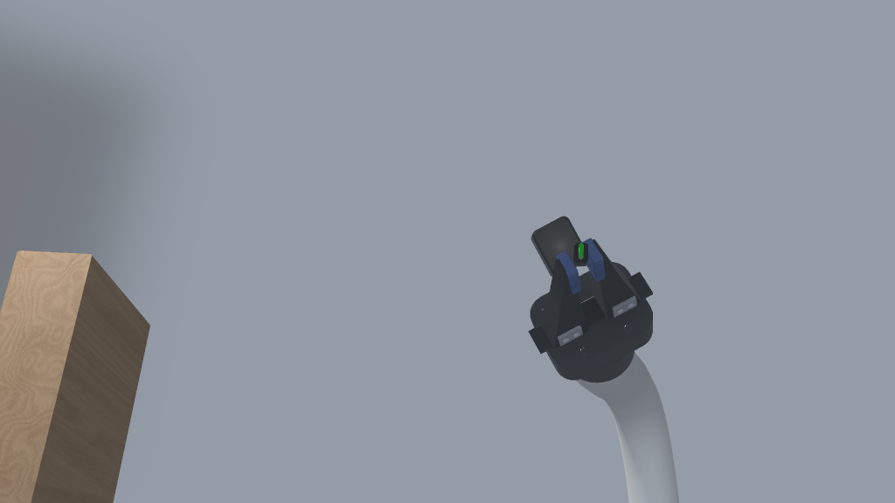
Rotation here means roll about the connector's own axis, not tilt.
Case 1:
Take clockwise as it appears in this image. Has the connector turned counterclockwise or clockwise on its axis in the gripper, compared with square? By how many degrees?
30° clockwise
